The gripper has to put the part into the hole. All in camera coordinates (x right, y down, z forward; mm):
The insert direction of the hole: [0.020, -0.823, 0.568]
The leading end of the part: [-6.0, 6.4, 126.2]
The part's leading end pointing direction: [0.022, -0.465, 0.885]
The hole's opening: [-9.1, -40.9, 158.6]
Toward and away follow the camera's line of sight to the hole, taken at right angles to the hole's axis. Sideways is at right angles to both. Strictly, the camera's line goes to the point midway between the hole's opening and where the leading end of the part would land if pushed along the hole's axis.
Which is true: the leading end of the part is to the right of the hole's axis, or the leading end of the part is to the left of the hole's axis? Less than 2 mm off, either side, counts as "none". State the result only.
Right
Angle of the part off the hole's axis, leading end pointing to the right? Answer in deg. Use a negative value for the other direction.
3
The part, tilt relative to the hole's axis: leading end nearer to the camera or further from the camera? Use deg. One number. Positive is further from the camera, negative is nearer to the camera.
28
